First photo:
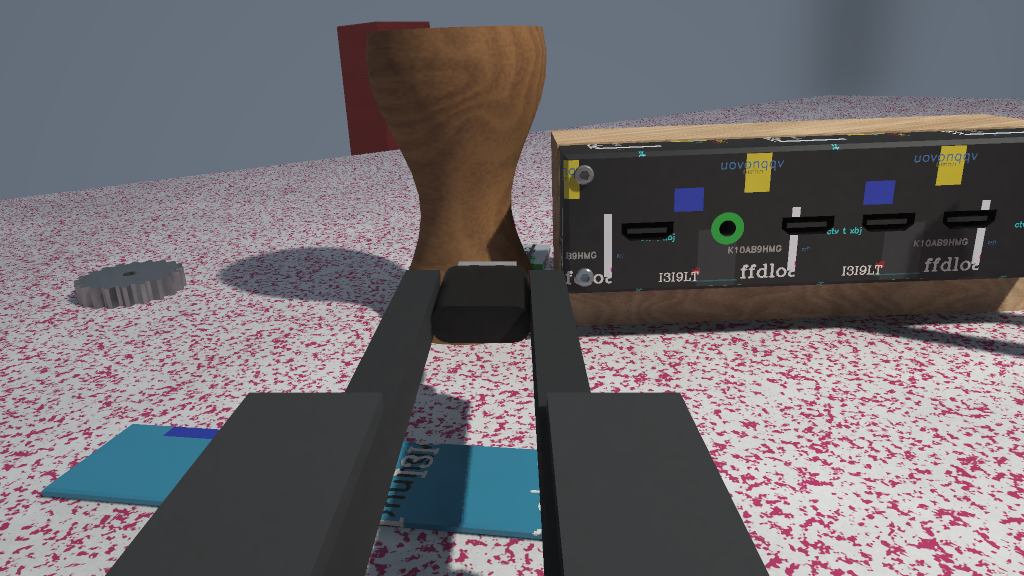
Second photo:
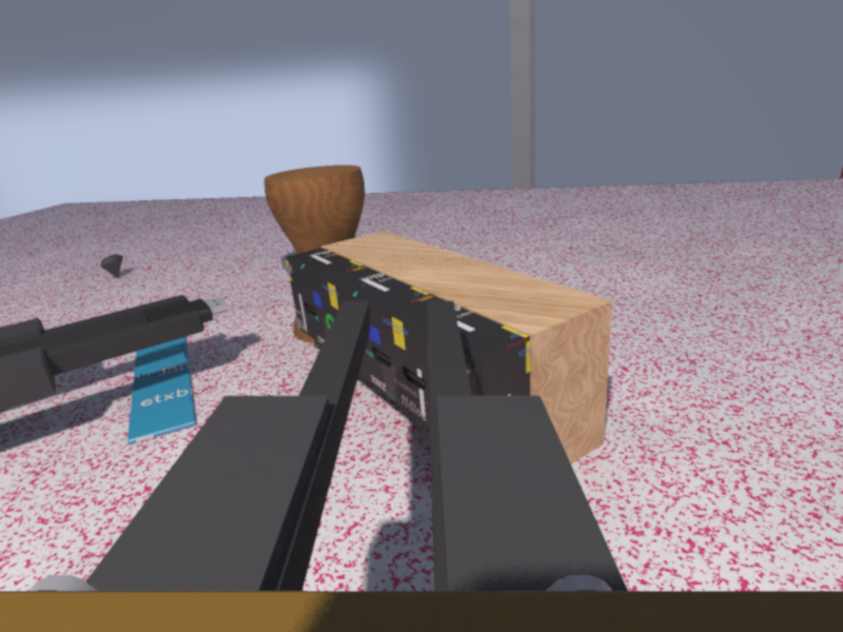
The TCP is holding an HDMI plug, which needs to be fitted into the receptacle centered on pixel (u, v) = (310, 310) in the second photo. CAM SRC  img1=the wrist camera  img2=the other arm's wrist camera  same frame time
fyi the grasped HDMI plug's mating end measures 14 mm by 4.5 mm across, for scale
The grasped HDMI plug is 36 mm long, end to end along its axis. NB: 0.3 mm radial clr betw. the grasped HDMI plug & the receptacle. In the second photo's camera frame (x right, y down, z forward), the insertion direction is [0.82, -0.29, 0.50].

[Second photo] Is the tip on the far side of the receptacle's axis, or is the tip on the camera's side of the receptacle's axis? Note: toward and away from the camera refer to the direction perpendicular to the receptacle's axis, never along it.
far side
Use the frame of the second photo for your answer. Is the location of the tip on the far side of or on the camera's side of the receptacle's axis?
far side
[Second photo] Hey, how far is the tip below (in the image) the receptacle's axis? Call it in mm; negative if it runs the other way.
-14.8
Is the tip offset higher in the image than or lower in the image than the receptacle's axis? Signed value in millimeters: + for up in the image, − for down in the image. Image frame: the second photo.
14.8
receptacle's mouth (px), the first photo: (647, 231)
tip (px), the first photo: (487, 269)
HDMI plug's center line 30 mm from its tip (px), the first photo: (482, 313)
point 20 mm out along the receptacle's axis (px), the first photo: (661, 250)
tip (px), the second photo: (224, 304)
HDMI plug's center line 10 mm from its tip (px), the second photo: (205, 309)
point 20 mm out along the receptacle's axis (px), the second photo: (271, 322)
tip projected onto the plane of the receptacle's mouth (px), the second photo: (277, 289)
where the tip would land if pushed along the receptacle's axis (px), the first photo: (491, 239)
